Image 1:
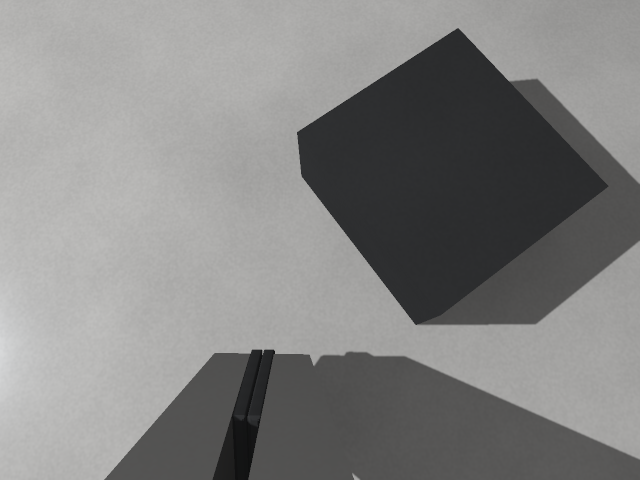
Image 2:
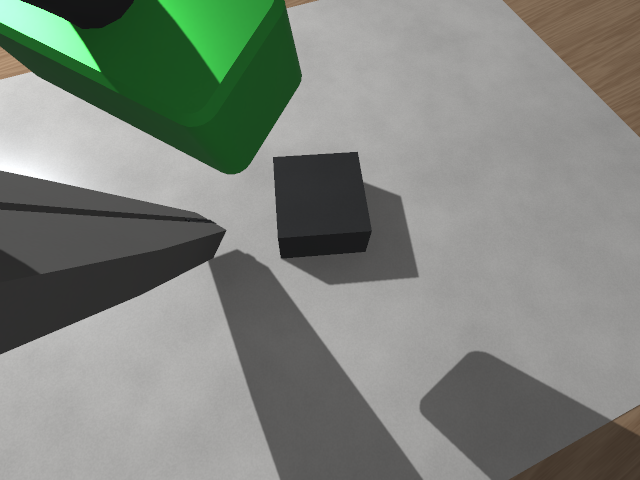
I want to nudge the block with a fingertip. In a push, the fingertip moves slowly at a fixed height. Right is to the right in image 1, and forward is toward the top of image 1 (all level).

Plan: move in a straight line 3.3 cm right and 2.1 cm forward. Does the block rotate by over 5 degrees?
Yes.
